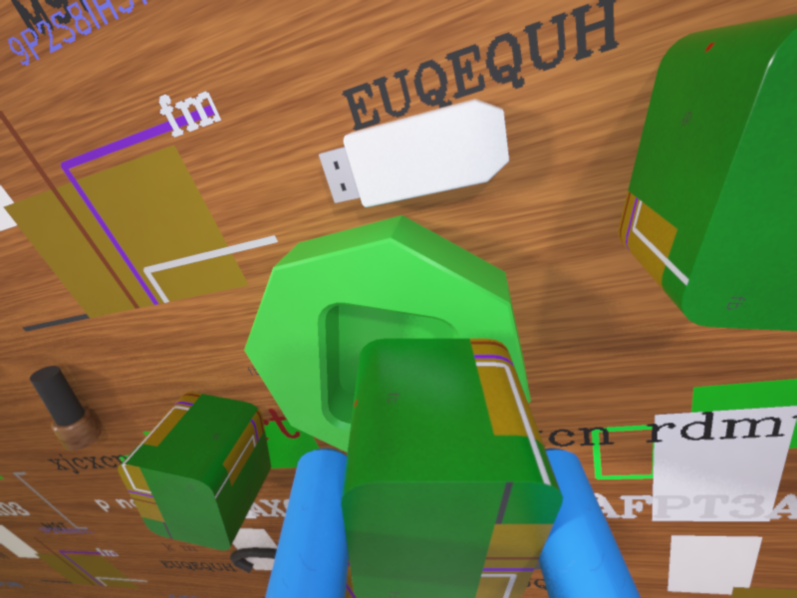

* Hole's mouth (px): (384, 380)
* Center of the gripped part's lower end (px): (430, 407)
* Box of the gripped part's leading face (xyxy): [357, 338, 513, 461]
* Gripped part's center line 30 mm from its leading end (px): (440, 509)
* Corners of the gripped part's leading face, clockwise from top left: (357, 338), (513, 338), (487, 461), (366, 461)
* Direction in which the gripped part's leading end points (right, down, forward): [0.00, -0.54, 0.84]
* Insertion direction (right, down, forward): [0.17, -0.50, 0.85]
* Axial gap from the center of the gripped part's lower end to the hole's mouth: 12 mm
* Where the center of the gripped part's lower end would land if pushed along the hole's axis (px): (434, 380)

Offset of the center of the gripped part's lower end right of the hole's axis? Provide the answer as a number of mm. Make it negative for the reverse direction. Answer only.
16

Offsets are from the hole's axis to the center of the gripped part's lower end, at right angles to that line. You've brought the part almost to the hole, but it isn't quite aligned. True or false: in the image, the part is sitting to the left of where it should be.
False

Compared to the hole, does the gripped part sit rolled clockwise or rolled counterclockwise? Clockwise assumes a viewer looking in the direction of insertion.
Counterclockwise

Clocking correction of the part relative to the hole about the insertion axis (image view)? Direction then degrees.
CW 4.1 deg

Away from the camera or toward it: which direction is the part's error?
Toward the camera.

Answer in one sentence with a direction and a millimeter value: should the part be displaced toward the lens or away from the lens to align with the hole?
It should be displaced 5 mm away from the lens.

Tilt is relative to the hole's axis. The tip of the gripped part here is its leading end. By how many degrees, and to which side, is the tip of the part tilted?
10.1° to the left

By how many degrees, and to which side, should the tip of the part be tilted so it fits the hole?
10.1° to the right
